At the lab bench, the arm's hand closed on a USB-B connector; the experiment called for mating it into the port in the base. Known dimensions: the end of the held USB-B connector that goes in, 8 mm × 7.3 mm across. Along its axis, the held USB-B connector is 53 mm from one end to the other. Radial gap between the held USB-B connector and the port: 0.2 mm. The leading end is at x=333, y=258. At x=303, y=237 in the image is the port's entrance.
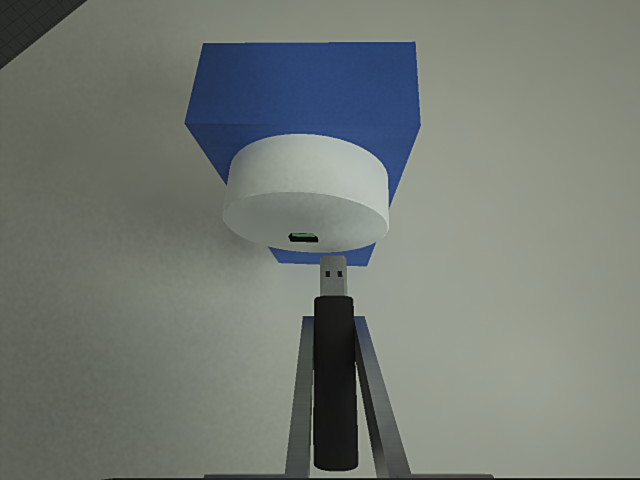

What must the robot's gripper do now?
Tilt the USB-B connector's rear end 3.0 degrees to the left, pivoting on its leading end. Twist it 2.8 degrees anticlockwise, as seen from its rear end. Shift the USB-B connector 9.1 mm to the left and 6.8 mm nearer to the camera. Then guide it straight in.
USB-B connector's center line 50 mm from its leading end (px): x=335, y=450
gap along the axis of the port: 3.6 mm
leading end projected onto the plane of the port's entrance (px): x=333, y=246
